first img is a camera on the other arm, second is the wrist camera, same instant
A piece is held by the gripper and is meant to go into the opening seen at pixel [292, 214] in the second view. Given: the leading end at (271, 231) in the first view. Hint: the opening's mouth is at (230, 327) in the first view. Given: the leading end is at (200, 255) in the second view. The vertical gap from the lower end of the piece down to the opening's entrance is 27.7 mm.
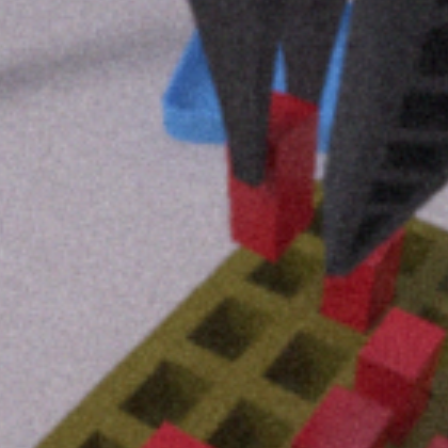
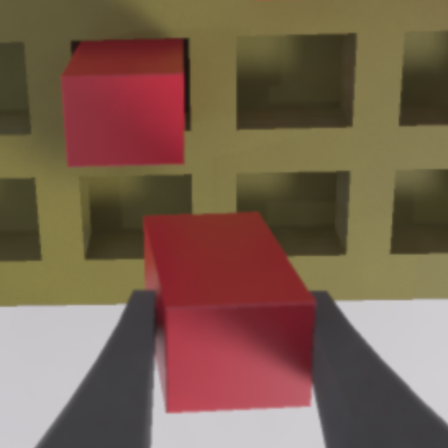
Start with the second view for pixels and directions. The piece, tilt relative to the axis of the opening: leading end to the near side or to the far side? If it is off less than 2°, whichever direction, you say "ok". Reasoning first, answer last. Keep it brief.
If it were straight, the piece would be seen about 23° from end-on
It's seen about 20° from end-on
Its tail end leans 23 - 20 = 3° to the near side, so its leading end points to the far side
So: far side
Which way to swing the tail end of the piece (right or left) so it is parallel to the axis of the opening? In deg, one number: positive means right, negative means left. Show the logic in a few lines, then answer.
Leading end at (200, 255)
30 mm back along its center line: (223, 316)
If it were straight, that would be at (204, 327)
The difference has a component of 21.3 px right
At about 6.25 px/mm, that's 21.3 / 6.25 = 3.4 mm
Its tail end leans asin(3.4 / 30) = 7° that way, so its leading end points left
So: -7
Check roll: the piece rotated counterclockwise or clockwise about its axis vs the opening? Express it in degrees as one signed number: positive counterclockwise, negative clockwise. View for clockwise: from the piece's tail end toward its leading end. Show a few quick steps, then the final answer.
Across its leading end, its midline runs from (144, 257) to (256, 253)
Matched to the opening, that would run from (144, 258) to (256, 252)
So it's rolled about 1° clockwise
So: -1
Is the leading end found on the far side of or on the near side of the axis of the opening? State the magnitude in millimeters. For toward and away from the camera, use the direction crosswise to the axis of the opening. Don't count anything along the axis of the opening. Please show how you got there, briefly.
The second view: leading end at (200, 255), opening at (292, 214)
The first view: leading end at (271, 231), opening at (230, 327)
Let g be the gap along the axis, d the offset away from the second view's camera, and s the offset to the right in the second view
s ≈ -19.7 mm
In the second view it looks 2.1 mm out along the axis: 0.36 g + 0.92 d + 0.12 s = 2.1
In the first view it looks 30.0 mm out along the axis: 0.69 g + 0.32 d - 0.65 s = 30.0
Solving: g = 27.7 mm, d = -6.0 mm
So: near side, 6.0 mm
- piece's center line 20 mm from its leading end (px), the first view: (272, 184)
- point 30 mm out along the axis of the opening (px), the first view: (228, 258)
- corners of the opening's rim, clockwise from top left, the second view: (236, 173), (350, 170), (346, 255), (236, 257)
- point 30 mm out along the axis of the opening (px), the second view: (309, 270)
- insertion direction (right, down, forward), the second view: [0.03, -0.37, 0.93]
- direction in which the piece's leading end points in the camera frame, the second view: [-0.08, -0.31, 0.95]
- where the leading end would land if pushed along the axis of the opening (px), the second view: (198, 206)
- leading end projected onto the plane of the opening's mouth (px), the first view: (270, 294)
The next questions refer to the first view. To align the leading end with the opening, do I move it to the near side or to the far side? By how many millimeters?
near side, 15.6 mm
